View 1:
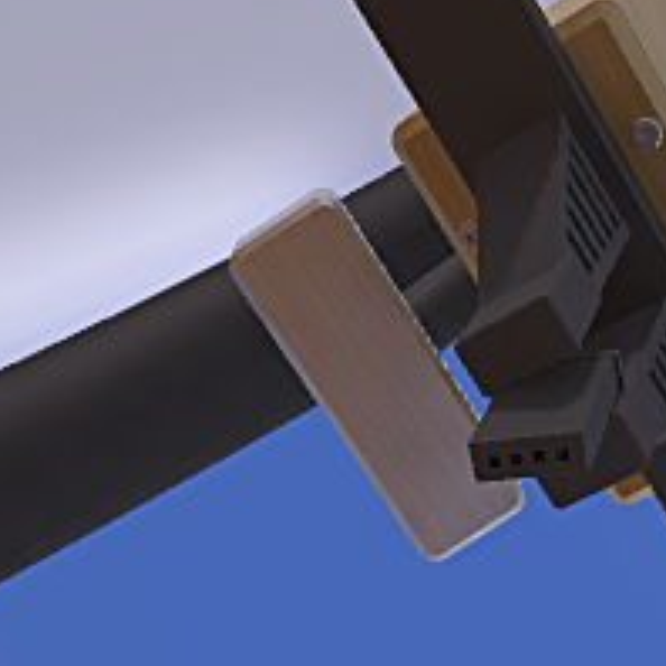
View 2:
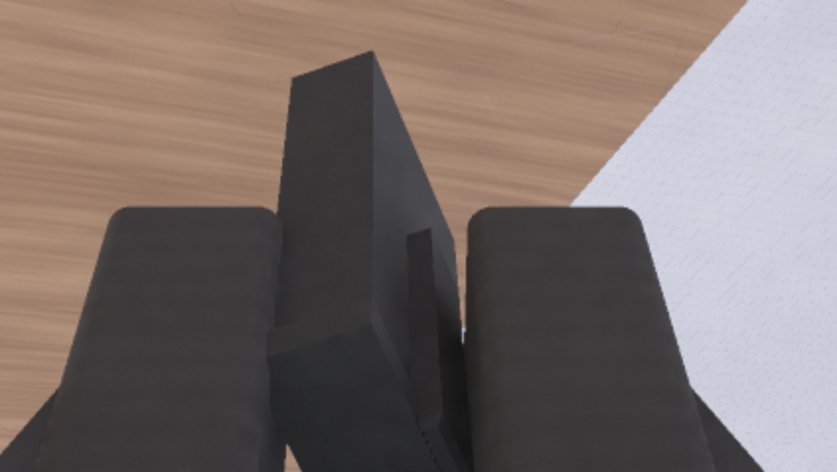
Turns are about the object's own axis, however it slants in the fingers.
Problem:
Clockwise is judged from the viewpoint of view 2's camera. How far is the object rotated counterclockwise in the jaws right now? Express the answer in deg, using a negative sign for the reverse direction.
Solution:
21
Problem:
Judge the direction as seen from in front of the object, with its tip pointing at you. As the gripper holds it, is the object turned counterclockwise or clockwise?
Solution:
Clockwise
